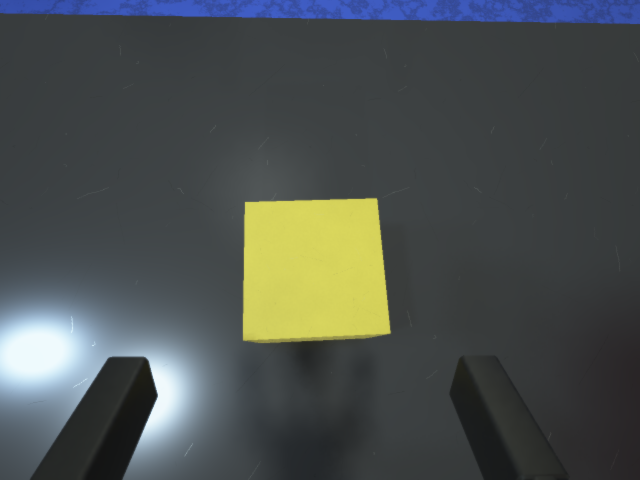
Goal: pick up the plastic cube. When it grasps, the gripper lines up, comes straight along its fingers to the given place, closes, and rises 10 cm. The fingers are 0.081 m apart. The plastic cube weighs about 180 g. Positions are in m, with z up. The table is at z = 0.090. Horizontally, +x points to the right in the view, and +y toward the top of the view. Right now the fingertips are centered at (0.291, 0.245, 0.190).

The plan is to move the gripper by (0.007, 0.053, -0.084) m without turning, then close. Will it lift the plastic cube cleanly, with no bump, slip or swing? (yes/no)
yes

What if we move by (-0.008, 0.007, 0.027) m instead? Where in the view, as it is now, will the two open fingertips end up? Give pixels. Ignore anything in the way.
(66, 347) and (461, 346)

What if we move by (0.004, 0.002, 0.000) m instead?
(170, 368) and (466, 367)

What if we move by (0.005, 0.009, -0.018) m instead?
(194, 343) and (443, 343)

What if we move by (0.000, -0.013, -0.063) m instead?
(209, 399) and (399, 397)
